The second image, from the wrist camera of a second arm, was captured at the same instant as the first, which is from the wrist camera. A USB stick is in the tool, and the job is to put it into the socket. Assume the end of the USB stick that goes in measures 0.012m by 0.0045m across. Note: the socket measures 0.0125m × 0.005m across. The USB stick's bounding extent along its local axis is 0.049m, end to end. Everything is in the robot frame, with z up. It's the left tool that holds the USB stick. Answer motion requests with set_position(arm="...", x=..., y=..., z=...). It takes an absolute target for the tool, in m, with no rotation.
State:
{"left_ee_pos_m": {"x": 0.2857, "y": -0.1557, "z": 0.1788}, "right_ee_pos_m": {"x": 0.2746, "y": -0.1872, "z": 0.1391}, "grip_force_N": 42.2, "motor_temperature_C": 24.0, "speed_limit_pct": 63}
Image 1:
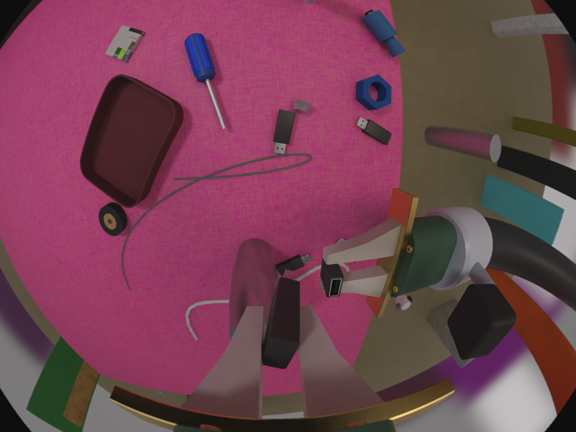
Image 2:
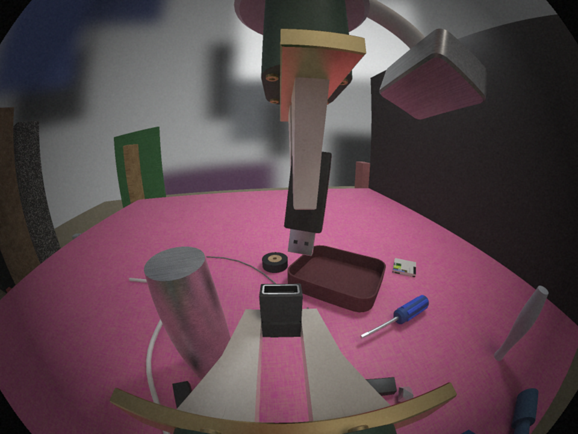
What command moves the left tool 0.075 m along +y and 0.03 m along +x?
set_position(arm="left", x=0.3157, y=-0.0807, z=0.1788)
